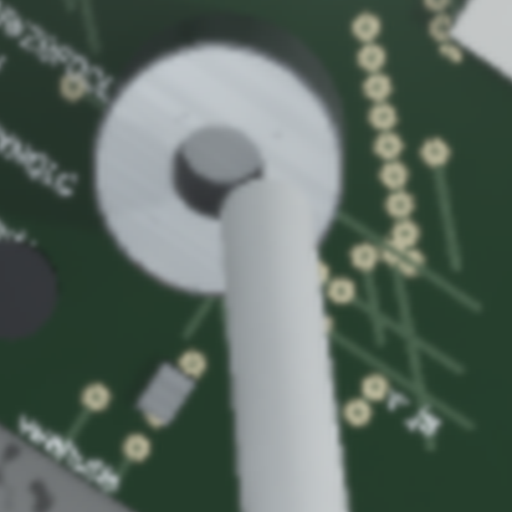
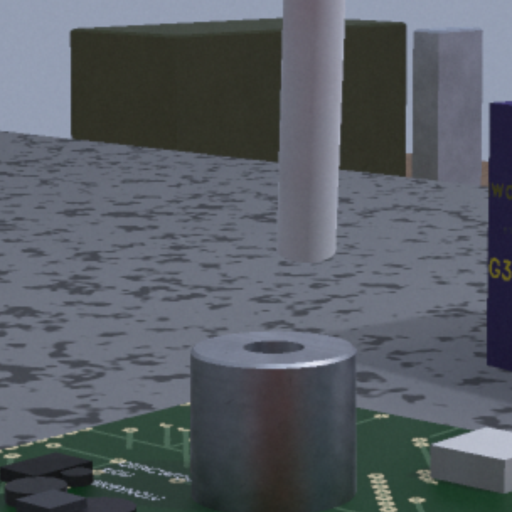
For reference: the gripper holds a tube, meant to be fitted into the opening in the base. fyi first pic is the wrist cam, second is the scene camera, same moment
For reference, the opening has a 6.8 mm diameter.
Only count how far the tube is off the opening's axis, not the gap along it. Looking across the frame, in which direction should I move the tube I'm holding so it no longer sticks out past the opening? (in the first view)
To the left.

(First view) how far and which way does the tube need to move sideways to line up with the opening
3.8 mm left

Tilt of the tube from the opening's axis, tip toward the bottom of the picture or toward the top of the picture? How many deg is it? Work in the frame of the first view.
up, 17°

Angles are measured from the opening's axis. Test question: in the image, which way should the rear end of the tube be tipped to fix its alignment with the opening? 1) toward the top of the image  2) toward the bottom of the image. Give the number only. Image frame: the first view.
1

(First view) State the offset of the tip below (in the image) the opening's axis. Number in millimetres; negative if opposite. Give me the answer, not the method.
1.4

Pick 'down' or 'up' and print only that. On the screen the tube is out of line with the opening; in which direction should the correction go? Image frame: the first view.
up

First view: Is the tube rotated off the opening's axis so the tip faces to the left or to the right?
left
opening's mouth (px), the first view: [217, 172]
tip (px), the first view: [266, 219]
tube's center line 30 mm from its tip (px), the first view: [287, 438]
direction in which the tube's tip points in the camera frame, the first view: [-0.05, -0.61, 0.79]
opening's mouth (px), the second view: [273, 347]
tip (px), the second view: [306, 249]
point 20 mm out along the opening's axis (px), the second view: [273, 167]
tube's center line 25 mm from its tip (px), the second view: [313, 34]
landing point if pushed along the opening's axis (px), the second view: [305, 350]
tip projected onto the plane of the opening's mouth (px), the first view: [269, 191]

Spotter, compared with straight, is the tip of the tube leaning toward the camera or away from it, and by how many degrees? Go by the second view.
Away from the camera, 17°
